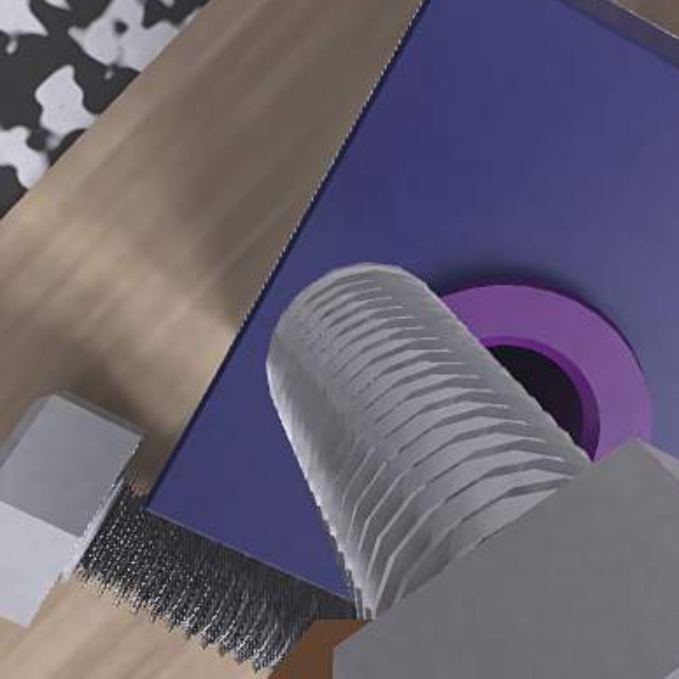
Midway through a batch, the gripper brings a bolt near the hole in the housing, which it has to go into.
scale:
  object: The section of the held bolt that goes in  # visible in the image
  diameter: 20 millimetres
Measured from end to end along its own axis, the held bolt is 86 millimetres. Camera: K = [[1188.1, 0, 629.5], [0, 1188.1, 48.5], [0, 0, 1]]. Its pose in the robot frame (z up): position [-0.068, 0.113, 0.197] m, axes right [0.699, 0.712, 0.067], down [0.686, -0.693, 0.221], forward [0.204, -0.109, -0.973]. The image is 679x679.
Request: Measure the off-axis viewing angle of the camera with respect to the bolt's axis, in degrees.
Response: 22°
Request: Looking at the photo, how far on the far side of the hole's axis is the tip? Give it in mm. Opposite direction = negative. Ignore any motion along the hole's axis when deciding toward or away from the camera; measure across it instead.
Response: -18.1
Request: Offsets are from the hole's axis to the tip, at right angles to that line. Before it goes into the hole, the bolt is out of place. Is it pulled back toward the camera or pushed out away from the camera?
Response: Pulled back
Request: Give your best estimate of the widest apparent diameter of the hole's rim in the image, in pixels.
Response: 168 px
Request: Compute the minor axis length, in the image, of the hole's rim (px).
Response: 155 px
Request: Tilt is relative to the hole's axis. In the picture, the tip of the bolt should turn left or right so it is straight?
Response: right
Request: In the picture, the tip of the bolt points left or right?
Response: left
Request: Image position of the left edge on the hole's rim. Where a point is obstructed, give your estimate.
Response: (418,424)
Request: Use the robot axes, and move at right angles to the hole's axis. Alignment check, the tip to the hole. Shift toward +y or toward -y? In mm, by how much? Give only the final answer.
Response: -y, 3.7 mm
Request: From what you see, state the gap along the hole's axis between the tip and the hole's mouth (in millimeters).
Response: 20.9 mm
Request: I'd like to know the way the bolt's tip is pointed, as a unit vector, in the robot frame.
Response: [-0.17, -0.33, -0.93]
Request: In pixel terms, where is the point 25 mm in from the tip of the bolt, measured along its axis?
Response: (417,442)
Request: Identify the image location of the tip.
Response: (359,350)
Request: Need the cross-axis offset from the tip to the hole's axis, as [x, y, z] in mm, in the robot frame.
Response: [24.8, -3.7, 0.8]
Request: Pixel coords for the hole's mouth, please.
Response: (501,430)
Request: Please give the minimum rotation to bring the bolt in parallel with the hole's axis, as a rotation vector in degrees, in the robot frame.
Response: [14, -11, 1]
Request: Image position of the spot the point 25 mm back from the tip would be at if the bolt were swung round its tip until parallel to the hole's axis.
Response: (327,465)
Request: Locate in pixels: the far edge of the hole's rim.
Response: (492,507)
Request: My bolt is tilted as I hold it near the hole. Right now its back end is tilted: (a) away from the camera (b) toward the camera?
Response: b
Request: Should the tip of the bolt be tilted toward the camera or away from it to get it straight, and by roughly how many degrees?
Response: Toward the camera, 5°
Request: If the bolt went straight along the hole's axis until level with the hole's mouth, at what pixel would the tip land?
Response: (379,283)
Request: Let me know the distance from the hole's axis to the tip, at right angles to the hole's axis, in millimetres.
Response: 25.1 mm
